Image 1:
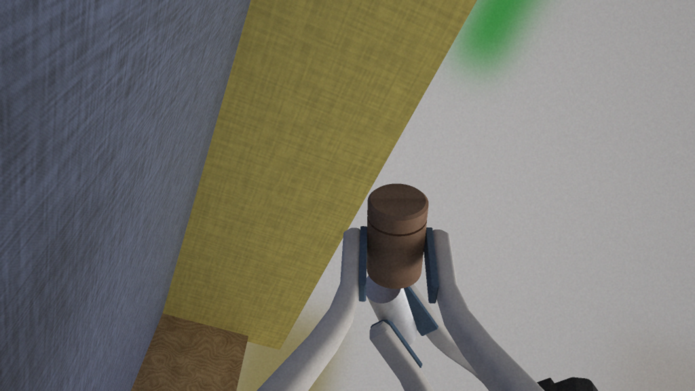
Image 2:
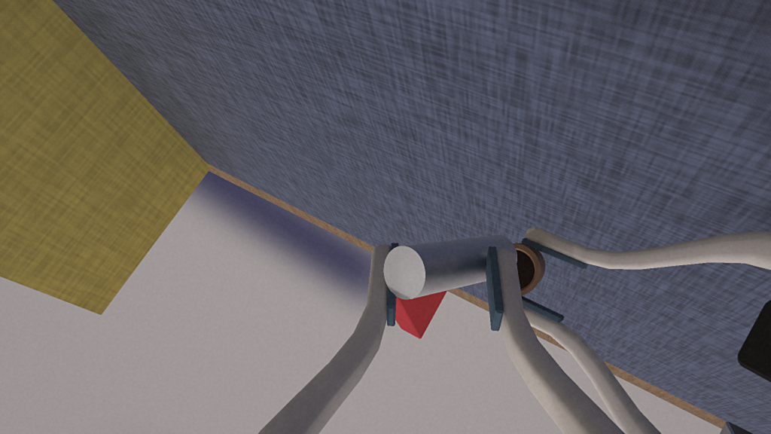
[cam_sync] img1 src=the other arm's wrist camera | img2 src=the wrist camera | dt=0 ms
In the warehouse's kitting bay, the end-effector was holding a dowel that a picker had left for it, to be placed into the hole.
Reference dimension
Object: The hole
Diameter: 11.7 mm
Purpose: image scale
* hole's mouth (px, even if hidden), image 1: (393, 268)
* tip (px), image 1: (382, 285)
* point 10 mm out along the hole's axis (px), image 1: (392, 293)
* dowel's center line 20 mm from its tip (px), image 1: (392, 310)
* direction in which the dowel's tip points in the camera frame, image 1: [-0.23, -0.57, -0.79]
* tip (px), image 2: (497, 256)
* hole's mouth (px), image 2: (513, 269)
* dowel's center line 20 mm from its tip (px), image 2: (456, 263)
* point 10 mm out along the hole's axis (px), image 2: (509, 271)
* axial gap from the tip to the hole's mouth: 11.3 mm
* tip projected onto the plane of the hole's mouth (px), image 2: (503, 255)
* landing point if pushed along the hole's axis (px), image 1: (383, 257)

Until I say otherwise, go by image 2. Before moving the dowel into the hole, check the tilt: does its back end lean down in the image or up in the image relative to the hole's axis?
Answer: down

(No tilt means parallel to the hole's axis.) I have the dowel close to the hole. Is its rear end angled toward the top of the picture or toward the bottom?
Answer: Bottom

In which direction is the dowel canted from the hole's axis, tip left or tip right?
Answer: right

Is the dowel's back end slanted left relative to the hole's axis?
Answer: yes

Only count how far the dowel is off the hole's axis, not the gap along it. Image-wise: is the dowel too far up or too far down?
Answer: Too far up

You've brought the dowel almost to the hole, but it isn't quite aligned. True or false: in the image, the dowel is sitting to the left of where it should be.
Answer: True

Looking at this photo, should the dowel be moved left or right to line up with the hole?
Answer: It should be moved right.

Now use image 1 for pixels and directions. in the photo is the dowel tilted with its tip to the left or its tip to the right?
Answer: left

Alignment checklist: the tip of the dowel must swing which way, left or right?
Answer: right
